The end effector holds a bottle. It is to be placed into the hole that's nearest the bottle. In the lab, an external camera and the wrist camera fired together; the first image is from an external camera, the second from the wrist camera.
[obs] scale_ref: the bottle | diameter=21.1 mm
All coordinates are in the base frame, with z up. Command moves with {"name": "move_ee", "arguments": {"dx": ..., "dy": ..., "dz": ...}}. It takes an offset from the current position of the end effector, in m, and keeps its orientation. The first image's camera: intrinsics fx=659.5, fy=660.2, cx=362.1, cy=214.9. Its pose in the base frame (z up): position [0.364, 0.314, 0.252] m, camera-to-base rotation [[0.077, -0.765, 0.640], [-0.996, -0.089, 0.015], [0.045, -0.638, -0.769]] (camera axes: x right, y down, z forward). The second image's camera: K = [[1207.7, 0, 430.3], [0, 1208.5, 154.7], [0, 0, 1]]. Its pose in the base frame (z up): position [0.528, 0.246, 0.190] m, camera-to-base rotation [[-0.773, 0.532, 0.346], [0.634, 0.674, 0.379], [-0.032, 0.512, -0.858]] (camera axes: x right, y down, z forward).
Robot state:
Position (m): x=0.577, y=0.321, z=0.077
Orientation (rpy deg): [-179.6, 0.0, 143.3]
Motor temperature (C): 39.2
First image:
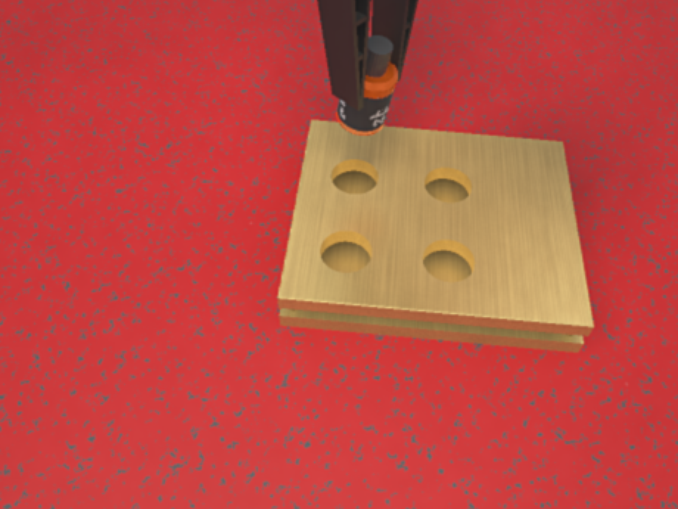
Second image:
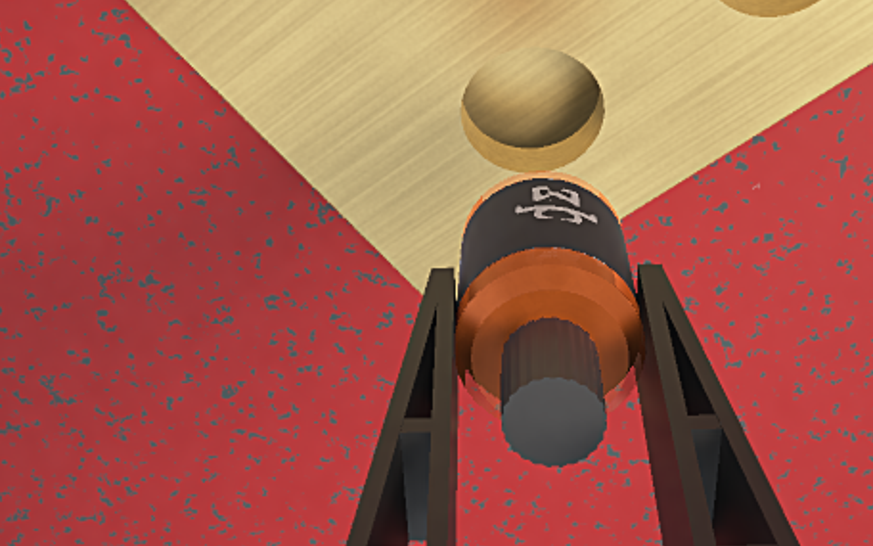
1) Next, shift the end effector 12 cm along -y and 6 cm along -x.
{"name": "move_ee", "arguments": {"dx": -0.060, "dy": -0.120, "dz": 0.000}}
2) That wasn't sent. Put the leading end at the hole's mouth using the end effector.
{"name": "move_ee", "arguments": {"dx": 0.000, "dy": 0.001, "dz": -0.036}}
